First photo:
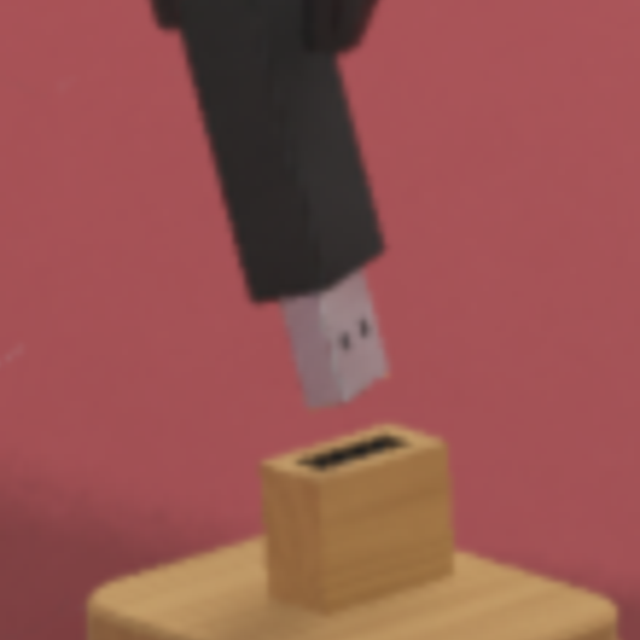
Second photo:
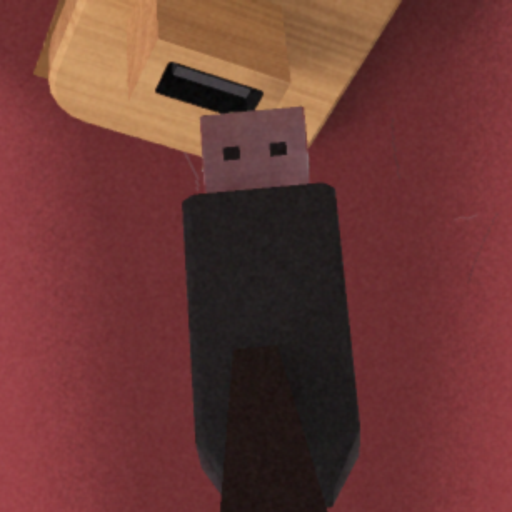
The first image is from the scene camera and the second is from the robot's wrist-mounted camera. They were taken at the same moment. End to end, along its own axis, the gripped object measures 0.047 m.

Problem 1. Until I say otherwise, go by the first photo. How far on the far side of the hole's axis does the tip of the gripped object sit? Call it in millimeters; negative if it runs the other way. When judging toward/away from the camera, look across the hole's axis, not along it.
-5.1
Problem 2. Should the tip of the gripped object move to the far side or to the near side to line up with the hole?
far side
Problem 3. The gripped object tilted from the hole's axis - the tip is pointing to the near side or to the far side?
near side
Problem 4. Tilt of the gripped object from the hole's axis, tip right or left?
right
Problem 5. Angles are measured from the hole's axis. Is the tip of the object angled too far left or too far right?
Too far right
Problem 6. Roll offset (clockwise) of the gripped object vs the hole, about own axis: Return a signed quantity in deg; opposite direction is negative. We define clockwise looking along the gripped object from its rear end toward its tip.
-29
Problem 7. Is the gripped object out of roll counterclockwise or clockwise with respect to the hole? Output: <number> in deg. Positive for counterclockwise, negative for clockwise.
29
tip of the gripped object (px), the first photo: [348, 391]
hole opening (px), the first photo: [353, 452]
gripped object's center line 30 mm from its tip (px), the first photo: [275, 108]
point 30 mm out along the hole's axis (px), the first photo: [337, 170]
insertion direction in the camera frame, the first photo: [0.09, 0.93, 0.36]
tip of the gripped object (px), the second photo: [252, 121]
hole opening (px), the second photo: [209, 92]
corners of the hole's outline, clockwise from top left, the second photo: [169, 60], [265, 91], [248, 122], [153, 92]
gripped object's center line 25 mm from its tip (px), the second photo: [267, 311]
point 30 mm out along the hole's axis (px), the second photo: [224, 277]
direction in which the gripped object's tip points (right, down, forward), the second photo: [-0.06, -0.93, 0.36]
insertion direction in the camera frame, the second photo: [-0.06, -0.83, 0.55]
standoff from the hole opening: 8.0 mm
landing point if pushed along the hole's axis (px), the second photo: [247, 75]
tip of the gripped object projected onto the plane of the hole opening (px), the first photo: [352, 466]
